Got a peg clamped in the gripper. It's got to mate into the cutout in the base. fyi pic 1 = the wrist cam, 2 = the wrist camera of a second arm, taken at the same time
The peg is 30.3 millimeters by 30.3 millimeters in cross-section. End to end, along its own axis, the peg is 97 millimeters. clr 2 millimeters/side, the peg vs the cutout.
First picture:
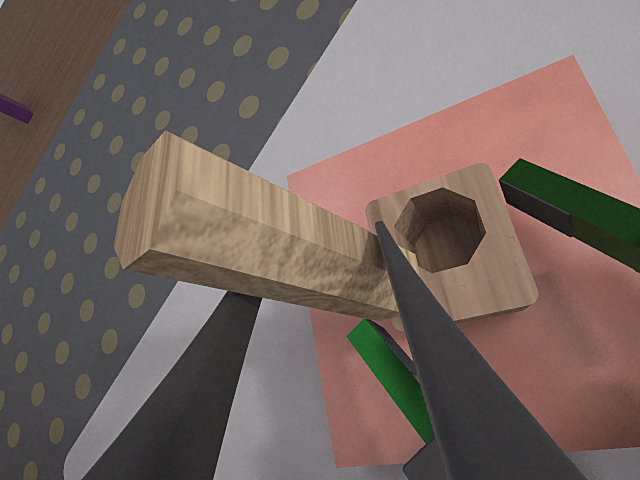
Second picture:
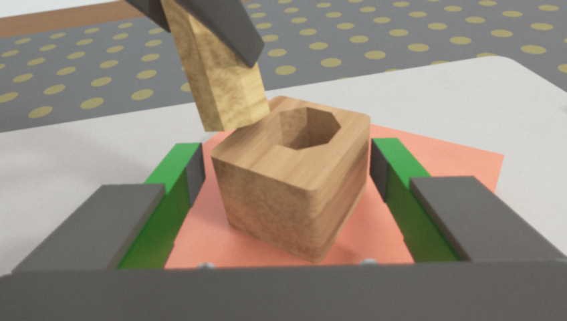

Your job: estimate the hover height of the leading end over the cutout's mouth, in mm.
7.5 mm
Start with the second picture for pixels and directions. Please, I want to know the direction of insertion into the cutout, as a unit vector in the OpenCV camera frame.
[0.09, 0.79, 0.61]
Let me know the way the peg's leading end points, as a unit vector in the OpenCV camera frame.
[0.24, 0.90, 0.36]
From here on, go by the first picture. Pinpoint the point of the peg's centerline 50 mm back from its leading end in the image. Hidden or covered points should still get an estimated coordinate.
(297, 250)
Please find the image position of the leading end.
(385, 281)
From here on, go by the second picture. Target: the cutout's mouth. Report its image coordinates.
(301, 126)
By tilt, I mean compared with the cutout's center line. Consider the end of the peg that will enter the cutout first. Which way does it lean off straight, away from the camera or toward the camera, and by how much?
Toward the camera, 17°
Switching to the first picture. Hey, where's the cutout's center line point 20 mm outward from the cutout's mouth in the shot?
(429, 216)
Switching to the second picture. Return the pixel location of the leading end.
(236, 119)
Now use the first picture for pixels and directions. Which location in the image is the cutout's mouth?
(437, 229)
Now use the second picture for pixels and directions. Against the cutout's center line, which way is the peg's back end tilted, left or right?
left
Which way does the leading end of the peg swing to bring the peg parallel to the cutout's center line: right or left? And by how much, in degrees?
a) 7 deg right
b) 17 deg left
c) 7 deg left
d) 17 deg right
c
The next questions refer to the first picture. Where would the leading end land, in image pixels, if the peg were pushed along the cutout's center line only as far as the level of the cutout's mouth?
(390, 283)
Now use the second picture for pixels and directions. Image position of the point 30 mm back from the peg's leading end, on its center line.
(217, 54)
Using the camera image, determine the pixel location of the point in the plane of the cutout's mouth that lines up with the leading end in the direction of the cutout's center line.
(239, 132)
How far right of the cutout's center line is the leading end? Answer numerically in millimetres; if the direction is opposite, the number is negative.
-29.6
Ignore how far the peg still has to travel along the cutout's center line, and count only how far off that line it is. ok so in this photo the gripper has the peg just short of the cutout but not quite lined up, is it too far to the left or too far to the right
too far to the left
